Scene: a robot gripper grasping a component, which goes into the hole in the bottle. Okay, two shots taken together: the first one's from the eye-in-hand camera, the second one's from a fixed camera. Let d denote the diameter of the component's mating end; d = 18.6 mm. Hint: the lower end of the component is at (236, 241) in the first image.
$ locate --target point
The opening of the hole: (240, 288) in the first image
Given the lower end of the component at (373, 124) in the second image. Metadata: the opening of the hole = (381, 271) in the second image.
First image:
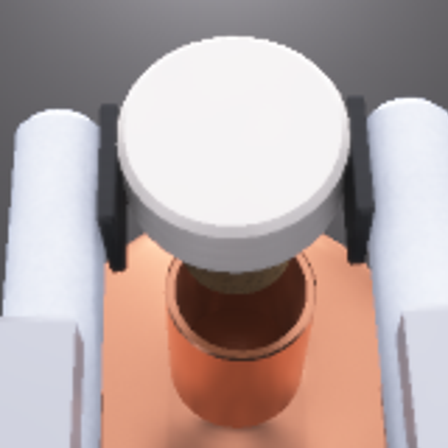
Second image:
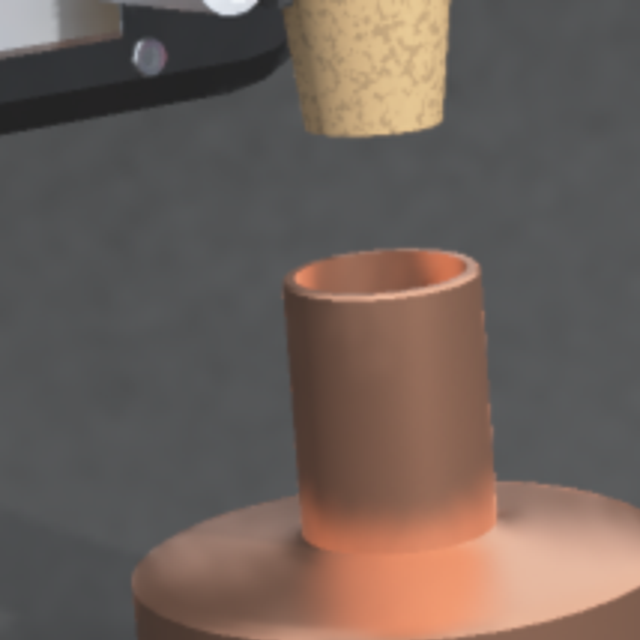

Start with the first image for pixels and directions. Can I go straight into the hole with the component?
Not yet. Tilt the component's top 2.0° further from the camera, pivoting on its bottom. Move the component 1 mm to the right and 1 mm further from the camera. Then slide it straight in.
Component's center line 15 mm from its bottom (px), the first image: (234, 188)
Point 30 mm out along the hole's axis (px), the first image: (246, 185)
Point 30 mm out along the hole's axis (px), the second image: (361, 3)
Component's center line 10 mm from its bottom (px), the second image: (367, 33)
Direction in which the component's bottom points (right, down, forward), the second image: [0.06, 0.95, 0.31]
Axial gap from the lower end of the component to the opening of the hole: 16 mm
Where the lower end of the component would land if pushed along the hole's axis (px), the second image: (384, 269)
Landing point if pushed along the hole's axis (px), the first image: (233, 293)
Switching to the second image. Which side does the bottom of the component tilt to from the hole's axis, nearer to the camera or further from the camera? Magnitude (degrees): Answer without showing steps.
2.8° nearer
